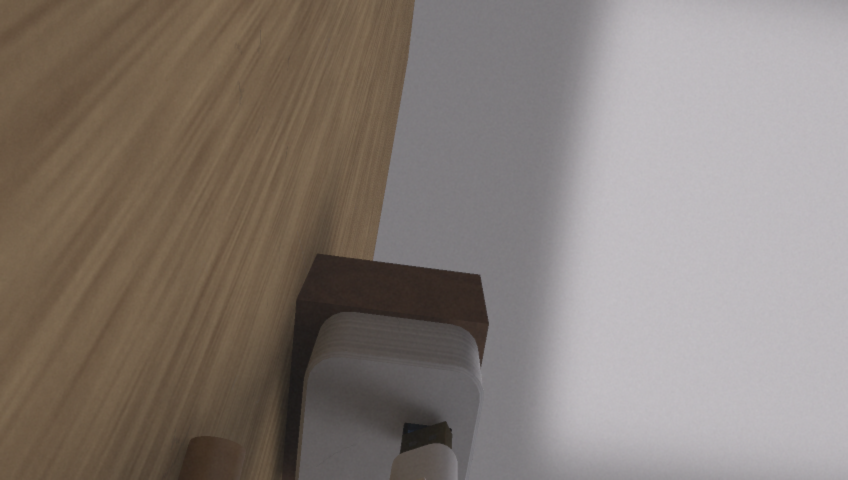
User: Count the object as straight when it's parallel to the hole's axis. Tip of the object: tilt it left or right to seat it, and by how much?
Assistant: Left by 3°
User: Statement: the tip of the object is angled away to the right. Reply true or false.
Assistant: true
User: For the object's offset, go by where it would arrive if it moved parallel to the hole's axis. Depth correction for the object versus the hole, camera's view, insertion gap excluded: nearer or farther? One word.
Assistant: farther
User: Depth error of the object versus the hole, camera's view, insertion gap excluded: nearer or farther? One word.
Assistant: nearer
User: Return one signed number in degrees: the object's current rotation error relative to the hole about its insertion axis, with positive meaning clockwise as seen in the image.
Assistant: -30
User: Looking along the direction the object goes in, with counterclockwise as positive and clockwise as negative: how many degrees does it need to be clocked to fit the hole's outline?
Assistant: -30°
